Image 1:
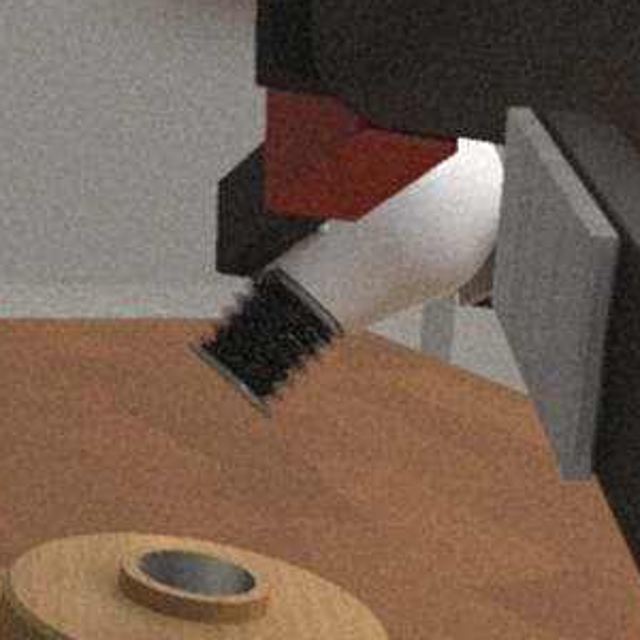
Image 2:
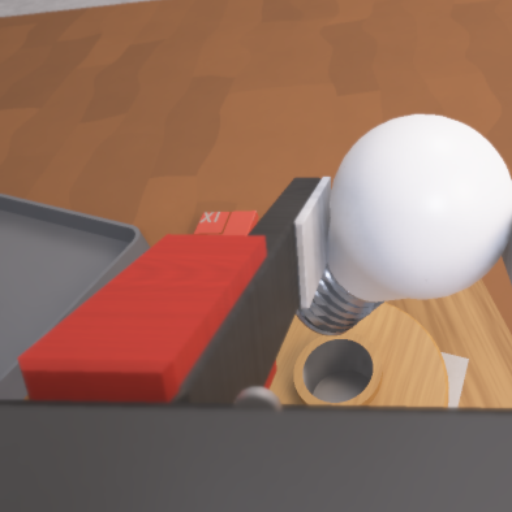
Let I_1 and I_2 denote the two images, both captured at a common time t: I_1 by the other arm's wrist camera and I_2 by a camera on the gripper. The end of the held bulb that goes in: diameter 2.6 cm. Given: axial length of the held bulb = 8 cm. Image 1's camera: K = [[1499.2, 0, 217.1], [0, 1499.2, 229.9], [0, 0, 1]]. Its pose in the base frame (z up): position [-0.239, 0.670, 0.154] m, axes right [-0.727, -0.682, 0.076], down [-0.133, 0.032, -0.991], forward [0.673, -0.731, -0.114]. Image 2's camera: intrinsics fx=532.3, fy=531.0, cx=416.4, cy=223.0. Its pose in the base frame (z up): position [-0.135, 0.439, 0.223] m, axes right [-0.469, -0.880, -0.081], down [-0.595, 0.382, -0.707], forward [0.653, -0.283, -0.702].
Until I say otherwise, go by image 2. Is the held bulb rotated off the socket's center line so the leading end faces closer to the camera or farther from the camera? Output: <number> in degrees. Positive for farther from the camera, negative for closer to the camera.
12
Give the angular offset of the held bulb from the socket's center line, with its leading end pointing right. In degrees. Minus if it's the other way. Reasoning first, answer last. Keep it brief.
Leading end at (323, 302)
50 mm back along its center line: (409, 219)
If it were straight, that would be at (302, 192)
The difference has a component of 100.0 px right
At about 3.71 px/mm, that's 100.0 / 3.71 = 27.0 mm
Its tail end leans asin(27.0 / 50) = 33° that way, so its leading end points left
=> -33
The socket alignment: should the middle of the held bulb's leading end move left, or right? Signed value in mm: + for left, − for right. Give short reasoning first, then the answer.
Leading end at (323, 302), socket at (338, 369)
Gap along the axis ≈ 44.1 mm
Pushed straight in, it lands at (336, 367)
Its miss has a component of 1.3 px left
Scale that way ≈ 2.6 px/mm
Offset = 1.3 / 2.6 = 0.5 mm
=> -0.5
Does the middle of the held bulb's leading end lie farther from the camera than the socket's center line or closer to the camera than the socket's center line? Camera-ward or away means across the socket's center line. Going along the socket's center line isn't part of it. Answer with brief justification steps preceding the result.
Image 2: leading end at (323, 302), socket at (338, 369)
Image 1: leading end at (226, 382), socket at (196, 572)
Let g be the gap along the axis, d the offset away from image 2's camera, and s the offset to the right in image 2
s ≈ -0.5 mm
In image 2 it looks 22.3 mm out along the axis: 0.49 g + 0.87 d = 22.3
In image 1 it looks 41.8 mm out along the axis: 0.95 g + 0.26 d + 0.19 s = 41.8
Solving: g = 43.8 mm, d = 0.9 mm
=> farther
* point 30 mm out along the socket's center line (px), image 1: (219, 444)
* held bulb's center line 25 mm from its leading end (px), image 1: (302, 299)
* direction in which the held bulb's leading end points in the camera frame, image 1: [-0.68, 0.73, -0.08]
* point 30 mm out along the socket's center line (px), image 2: (330, 327)
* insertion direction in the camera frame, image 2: [-0.01, 0.69, 0.72]
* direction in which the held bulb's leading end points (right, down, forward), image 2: [-0.58, 0.54, 0.61]
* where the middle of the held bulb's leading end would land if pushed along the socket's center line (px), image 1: (192, 571)
